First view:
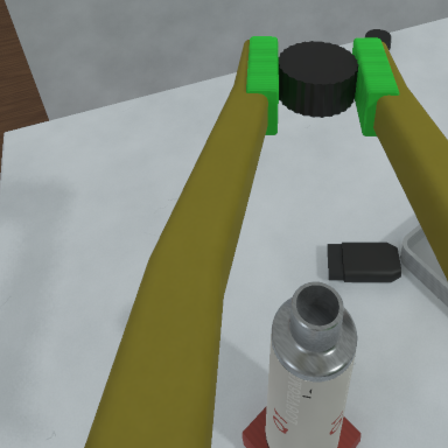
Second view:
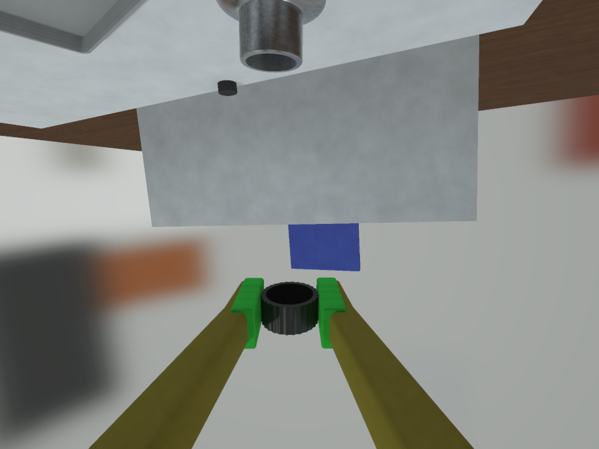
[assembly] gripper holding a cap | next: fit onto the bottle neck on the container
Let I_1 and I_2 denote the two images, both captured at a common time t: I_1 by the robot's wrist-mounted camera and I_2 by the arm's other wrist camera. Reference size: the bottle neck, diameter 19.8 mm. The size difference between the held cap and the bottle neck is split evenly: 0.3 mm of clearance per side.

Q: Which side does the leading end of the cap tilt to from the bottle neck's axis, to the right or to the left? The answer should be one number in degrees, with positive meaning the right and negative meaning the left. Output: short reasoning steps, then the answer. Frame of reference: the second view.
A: Leading end at (289, 293)
10 mm back along its center line: (289, 314)
If it were straight, that would be at (289, 314)
The difference has a component of 0.4 px to the right
At about 2.28 px/mm, that's 0.4 / 2.28 = 0.2 mm
Its tail end leans asin(0.2 / 10) = 1° that way, so its leading end points to the left
So: -1
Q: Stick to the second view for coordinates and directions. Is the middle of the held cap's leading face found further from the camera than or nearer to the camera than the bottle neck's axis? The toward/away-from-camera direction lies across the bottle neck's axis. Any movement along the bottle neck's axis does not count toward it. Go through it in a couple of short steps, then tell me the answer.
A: The second view: leading end at (289, 293), bottle neck at (271, 63)
The first view: leading end at (315, 93), bottle neck at (317, 304)
Let g be the gap along the axis, d the offset away from the second view's camera, and s the offset to the right in the second view
s ≈ 6.9 mm
In the second view it looks 86.2 mm out along the axis: 0.95 g + 0.3 d - 0.01 s = 86.2
In the first view it looks 59.4 mm out along the axis: 0.56 g + 0.82 d - 0.11 s = 59.4
Solving: g = 86.2 mm, d = 14.5 mm
So: further
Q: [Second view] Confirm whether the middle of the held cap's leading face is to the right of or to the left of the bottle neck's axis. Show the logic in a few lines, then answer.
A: Leading end at (289, 293), bottle neck at (271, 63)
Gap along the axis ≈ 85.9 mm
Pushed straight on, it lands at (291, 77)
Its miss has a component of 20.0 px to the right
Scale that way ≈ 2.92 px/mm
Offset = 20.0 / 2.92 = 6.8 mm
So: right
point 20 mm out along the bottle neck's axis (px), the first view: (322, 269)
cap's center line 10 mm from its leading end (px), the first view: (317, 67)
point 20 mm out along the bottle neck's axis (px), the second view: (271, 129)
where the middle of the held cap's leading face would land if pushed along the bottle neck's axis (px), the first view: (299, 269)
